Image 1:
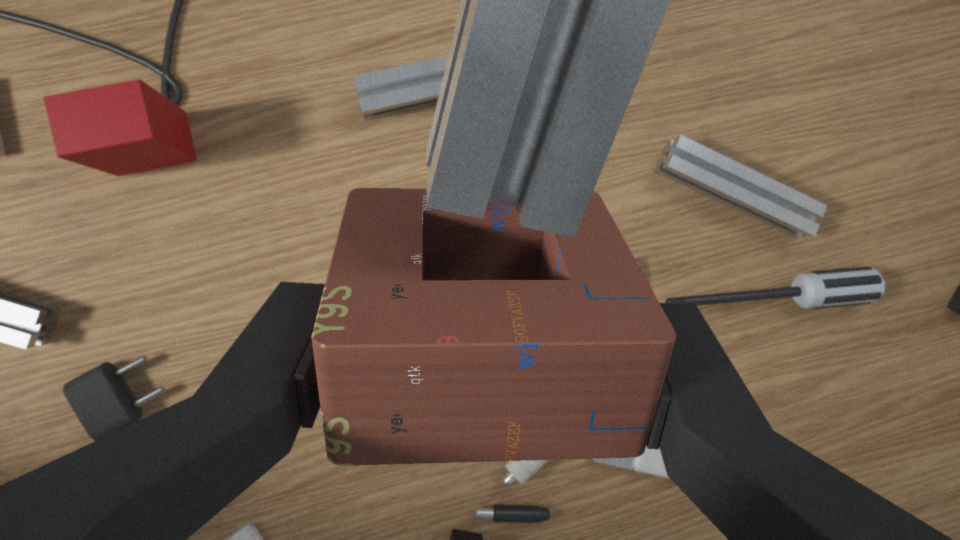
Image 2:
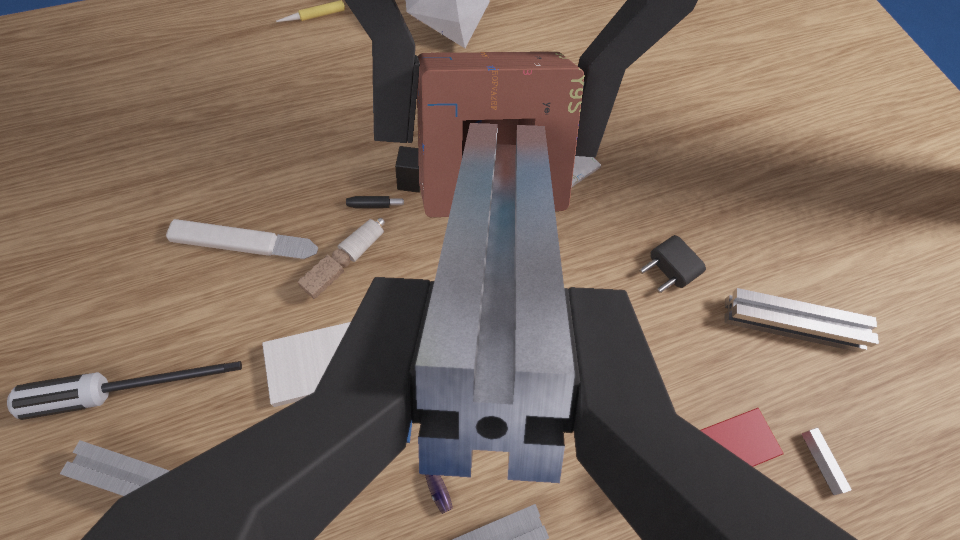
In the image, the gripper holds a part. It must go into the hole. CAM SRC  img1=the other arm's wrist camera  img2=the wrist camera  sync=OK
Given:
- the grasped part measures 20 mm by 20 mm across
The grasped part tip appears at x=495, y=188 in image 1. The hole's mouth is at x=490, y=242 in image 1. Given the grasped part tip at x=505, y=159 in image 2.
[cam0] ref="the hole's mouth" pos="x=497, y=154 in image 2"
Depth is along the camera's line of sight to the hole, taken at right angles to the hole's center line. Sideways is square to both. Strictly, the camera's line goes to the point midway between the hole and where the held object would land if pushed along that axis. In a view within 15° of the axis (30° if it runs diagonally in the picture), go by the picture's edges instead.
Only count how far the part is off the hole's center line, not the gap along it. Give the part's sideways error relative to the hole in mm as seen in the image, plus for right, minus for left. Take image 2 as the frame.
+1 mm

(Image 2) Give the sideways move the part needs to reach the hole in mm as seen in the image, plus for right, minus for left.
-1 mm

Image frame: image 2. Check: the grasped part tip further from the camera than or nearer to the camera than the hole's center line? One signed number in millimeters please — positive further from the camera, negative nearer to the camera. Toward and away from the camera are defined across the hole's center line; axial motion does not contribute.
-2

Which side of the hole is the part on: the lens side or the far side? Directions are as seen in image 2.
the lens side
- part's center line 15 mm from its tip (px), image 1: x=526, y=87
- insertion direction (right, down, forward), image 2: [-0.16, -0.51, 0.84]
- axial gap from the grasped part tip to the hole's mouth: 10 mm
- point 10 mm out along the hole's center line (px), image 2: x=504, y=167

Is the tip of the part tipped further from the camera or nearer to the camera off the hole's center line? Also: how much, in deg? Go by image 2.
7° further

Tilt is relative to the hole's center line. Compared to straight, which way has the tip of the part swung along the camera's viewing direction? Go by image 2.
Away from the camera
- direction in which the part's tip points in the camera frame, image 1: [-0.26, 0.82, 0.51]
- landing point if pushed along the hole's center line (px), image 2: x=498, y=146

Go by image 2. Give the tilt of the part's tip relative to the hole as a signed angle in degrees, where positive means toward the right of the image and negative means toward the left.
+11°

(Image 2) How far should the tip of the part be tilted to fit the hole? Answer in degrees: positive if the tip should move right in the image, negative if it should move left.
-11°
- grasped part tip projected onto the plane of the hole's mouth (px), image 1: x=491, y=250
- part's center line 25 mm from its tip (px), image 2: x=503, y=197
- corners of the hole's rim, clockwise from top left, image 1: x=422, y=210, x=546, y=211, x=571, y=279, x=421, y=280
